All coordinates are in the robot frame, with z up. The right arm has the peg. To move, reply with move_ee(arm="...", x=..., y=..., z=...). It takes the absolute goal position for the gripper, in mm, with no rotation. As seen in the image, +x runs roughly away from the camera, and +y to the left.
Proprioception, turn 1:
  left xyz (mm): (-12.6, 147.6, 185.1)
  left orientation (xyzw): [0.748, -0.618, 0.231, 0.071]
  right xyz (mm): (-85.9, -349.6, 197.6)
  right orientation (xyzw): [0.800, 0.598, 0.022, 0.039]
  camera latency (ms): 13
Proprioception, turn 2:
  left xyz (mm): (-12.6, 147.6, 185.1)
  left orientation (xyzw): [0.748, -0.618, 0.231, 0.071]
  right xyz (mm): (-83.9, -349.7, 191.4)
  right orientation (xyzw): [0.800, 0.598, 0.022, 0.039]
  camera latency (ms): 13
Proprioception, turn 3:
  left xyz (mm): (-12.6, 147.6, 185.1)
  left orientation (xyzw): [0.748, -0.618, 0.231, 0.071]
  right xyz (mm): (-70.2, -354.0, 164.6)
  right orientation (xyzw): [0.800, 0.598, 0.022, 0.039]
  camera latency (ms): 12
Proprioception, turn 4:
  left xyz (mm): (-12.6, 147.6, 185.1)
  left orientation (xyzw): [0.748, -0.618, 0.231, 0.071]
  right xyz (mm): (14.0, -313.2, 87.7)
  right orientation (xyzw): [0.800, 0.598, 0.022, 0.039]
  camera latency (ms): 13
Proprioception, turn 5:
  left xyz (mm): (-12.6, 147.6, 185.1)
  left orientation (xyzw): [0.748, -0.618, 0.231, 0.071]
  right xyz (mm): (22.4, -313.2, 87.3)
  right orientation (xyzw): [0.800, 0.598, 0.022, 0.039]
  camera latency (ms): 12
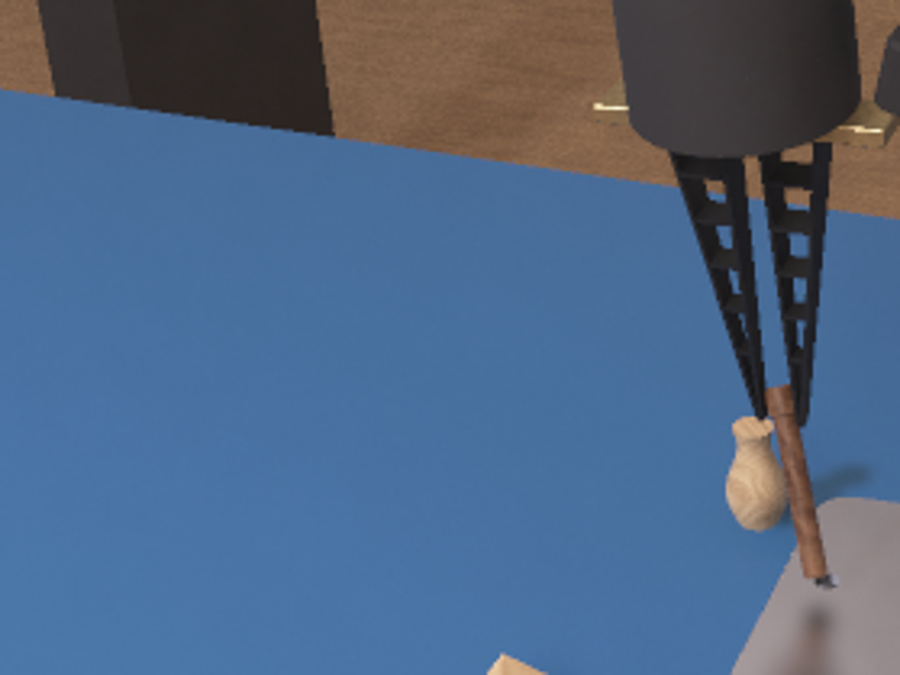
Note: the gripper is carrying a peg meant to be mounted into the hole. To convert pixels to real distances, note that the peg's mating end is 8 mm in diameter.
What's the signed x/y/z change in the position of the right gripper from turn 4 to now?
(8.4, 0.0, -0.4)
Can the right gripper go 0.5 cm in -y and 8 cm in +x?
move_ee(arm="right", x=102.4, y=-318.2, z=87.3)
